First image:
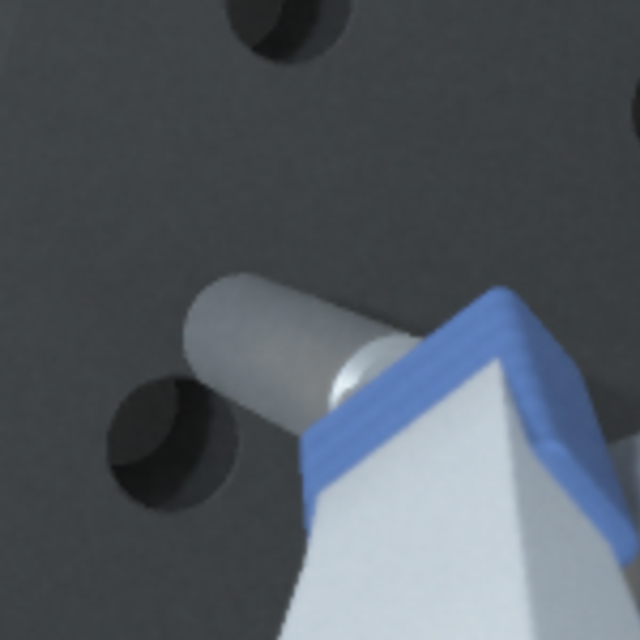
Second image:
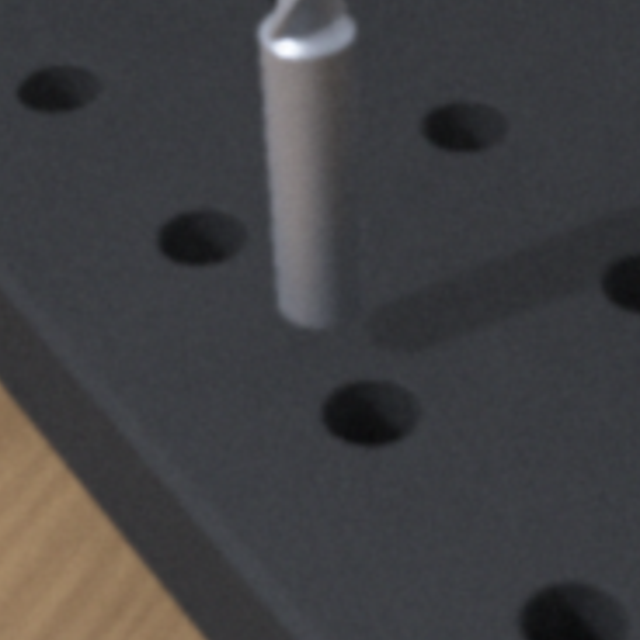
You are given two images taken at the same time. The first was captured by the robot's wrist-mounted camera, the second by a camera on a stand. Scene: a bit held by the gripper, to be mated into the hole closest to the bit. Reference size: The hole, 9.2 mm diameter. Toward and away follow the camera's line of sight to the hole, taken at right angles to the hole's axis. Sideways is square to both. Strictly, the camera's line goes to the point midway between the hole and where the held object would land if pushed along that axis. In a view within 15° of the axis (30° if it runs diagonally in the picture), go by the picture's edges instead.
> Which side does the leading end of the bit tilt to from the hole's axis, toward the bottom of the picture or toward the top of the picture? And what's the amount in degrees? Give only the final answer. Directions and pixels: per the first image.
1° down

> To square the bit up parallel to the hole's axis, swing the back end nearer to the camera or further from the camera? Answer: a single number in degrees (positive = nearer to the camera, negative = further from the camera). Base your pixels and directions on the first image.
+1
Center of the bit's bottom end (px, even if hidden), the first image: [238, 333]
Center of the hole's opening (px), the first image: [174, 444]
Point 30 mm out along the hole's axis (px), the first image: [301, 536]
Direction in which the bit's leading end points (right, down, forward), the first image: [-0.32, 0.02, 0.95]
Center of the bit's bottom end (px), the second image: [322, 306]
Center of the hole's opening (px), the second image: [372, 410]
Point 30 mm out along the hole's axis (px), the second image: [355, 150]
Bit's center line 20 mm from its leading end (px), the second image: [312, 131]
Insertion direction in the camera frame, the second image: [0.05, 0.74, 0.67]
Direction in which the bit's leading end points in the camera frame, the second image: [0.03, 0.75, 0.66]
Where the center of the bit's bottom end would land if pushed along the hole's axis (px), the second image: [326, 357]
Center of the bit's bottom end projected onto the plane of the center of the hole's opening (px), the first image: [213, 320]

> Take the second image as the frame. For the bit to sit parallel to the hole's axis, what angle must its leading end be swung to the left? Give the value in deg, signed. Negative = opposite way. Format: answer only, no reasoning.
-1

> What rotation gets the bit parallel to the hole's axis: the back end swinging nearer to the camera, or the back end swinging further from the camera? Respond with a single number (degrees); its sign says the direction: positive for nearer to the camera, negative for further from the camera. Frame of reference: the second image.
+1
